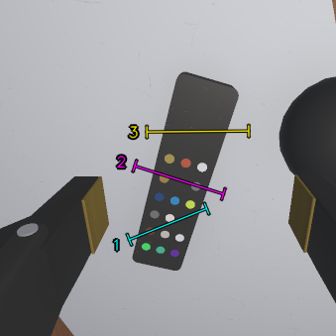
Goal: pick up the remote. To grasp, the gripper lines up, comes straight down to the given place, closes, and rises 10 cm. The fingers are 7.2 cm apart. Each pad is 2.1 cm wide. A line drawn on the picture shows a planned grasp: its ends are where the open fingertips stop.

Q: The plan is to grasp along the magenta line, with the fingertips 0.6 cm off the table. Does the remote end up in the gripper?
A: Yes
